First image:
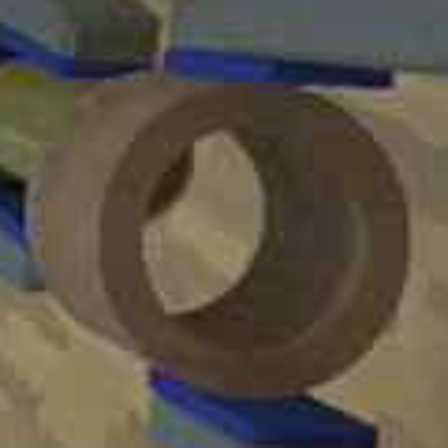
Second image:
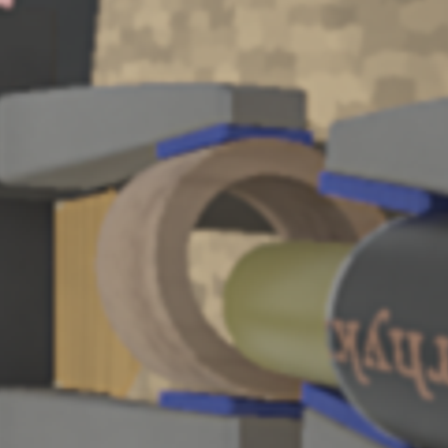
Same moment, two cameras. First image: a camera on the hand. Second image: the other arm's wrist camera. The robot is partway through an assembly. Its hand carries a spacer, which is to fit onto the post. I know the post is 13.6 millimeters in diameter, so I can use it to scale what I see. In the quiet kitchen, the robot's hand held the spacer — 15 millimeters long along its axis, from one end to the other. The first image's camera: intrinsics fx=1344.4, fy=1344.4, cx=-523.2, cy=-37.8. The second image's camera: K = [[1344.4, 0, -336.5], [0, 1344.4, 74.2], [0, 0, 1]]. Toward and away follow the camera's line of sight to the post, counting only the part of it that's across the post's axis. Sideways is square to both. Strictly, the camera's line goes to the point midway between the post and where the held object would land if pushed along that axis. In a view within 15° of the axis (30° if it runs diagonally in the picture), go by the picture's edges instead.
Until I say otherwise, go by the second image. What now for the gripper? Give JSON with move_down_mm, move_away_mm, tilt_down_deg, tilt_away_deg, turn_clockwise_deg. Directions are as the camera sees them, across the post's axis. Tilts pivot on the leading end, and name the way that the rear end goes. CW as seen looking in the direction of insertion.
{"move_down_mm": 4.0, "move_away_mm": -1.1, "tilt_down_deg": -6, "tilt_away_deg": 2, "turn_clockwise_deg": 0}
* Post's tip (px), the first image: (141, 165)
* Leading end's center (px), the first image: (164, 211)
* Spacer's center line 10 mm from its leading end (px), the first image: (223, 230)
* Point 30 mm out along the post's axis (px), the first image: (355, 258)
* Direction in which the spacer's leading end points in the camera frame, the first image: [-0.03, 0.01, 1.00]
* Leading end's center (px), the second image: (277, 266)
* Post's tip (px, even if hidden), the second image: (275, 304)
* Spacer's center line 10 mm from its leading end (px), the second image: (230, 270)
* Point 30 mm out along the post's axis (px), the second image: (156, 284)
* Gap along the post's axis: 2.4 mm
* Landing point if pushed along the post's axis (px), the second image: (289, 267)
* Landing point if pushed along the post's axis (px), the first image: (150, 204)
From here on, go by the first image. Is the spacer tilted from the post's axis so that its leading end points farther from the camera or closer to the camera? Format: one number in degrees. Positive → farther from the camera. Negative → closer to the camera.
4.2
